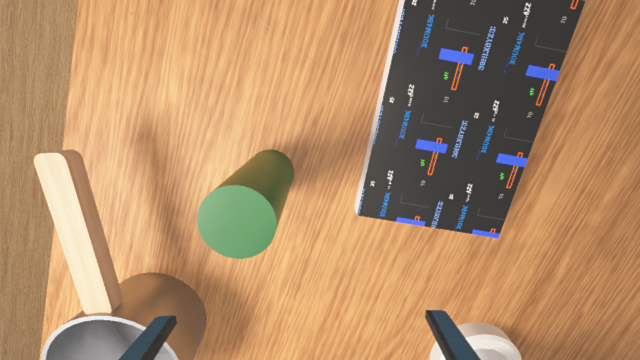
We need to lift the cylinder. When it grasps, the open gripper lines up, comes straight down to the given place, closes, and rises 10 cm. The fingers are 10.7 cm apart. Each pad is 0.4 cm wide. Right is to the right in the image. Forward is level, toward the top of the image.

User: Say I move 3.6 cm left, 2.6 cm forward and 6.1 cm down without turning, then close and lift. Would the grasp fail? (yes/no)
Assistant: no

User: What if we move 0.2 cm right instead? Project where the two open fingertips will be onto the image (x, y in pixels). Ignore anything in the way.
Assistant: (181, 318) and (429, 313)

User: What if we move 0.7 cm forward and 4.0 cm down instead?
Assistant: (209, 256) and (400, 251)

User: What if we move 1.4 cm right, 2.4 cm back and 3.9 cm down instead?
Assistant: (238, 304) and (422, 300)

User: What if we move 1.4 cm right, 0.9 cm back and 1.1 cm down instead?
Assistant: (220, 317) and (444, 313)

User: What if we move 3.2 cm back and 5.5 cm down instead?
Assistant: (224, 298) and (390, 294)

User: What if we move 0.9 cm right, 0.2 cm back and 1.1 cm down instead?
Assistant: (207, 306) and (435, 301)
